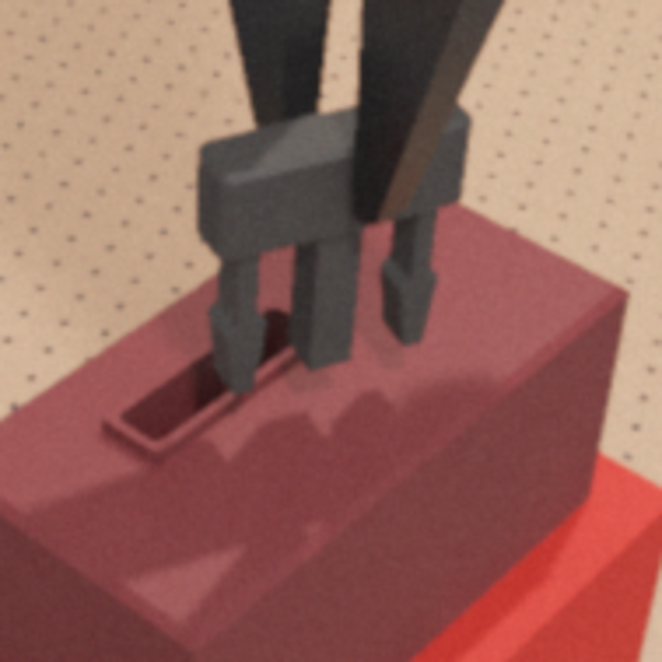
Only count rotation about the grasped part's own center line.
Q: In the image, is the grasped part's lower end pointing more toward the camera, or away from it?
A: Away
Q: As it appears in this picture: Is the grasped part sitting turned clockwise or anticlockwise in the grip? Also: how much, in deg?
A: Clockwise, 20.3°
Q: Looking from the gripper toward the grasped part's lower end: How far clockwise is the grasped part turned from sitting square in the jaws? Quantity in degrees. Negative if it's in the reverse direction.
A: 20.3
